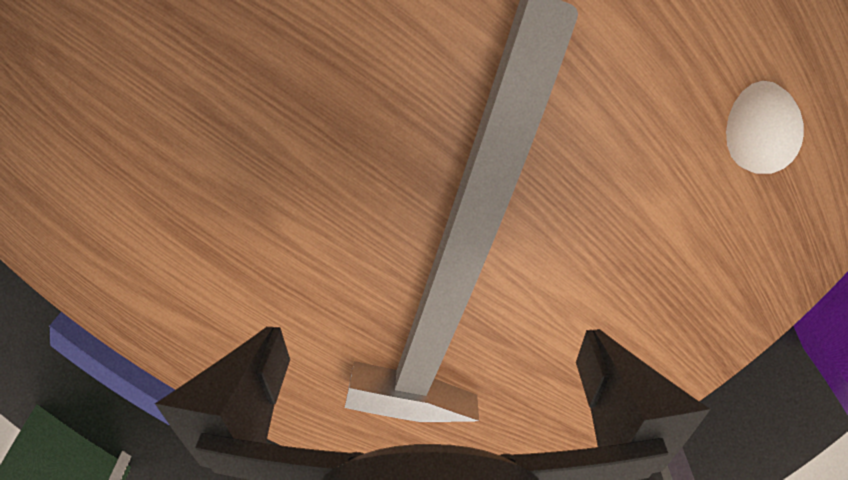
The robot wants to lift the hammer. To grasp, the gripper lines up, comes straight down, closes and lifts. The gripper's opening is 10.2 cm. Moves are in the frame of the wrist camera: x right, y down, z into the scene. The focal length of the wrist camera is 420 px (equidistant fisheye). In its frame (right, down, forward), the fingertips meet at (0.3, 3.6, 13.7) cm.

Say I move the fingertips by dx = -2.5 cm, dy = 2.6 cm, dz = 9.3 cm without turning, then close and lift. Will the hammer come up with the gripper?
Yes

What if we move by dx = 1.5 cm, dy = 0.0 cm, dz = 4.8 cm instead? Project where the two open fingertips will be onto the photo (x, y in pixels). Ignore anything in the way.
(350, 319) and (572, 319)

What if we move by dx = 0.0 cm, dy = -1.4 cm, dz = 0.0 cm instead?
(284, 302) and (582, 305)

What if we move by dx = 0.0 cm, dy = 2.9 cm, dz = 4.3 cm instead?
(318, 383) and (543, 385)
